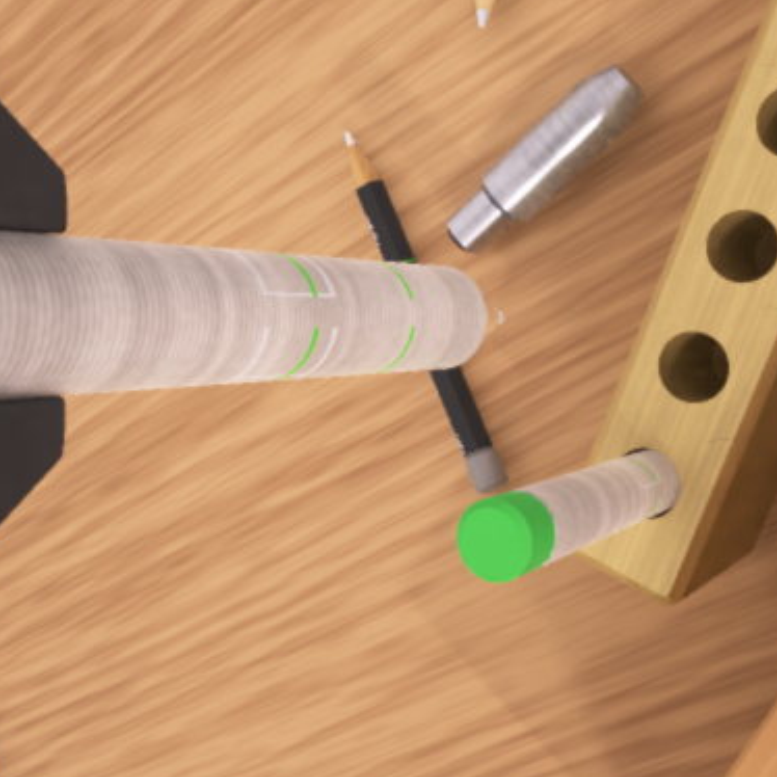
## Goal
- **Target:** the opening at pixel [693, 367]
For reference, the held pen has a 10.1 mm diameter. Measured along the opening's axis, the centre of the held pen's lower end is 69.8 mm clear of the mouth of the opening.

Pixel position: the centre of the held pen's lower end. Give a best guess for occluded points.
[500, 317]

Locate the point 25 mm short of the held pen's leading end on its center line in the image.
[377, 317]

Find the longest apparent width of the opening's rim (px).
73

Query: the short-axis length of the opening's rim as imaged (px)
70

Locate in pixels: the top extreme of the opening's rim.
[690, 331]

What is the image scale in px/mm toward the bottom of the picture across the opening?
6.3

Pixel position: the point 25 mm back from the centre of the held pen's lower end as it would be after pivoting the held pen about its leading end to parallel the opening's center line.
[381, 318]

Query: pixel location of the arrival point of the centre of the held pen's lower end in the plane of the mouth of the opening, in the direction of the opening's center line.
[688, 317]

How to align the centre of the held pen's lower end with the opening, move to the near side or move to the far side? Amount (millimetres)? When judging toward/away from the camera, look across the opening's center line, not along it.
0.1 mm to the near side

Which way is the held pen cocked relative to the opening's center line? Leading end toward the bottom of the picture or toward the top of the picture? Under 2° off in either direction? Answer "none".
none

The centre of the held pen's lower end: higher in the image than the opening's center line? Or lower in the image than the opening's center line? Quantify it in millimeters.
7.9 mm higher

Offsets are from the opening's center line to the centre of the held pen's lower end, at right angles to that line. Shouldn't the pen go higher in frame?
No

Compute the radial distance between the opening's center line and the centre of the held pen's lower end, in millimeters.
7.9
